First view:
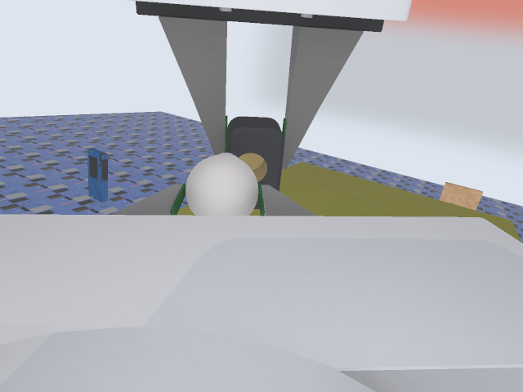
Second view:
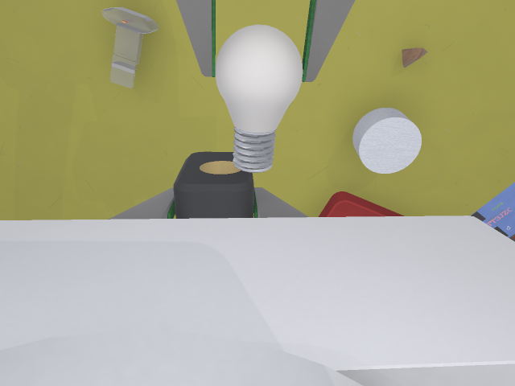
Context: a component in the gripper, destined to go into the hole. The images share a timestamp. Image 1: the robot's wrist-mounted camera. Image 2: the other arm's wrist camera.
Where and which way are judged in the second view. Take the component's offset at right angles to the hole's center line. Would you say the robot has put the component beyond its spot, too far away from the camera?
No
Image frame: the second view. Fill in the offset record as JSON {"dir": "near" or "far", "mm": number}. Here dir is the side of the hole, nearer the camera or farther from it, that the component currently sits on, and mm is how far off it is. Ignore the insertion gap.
{"dir": "near", "mm": 1}
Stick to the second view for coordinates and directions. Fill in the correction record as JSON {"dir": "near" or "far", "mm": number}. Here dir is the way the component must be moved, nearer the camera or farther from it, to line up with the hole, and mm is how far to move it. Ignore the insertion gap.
{"dir": "far", "mm": 1}
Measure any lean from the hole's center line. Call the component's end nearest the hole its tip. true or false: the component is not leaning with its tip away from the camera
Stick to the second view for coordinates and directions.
false
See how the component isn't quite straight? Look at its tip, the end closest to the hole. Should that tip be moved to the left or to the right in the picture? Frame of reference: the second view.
Right
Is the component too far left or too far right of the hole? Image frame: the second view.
right
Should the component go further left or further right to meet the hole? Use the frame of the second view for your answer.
left
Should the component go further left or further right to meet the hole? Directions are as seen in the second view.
left
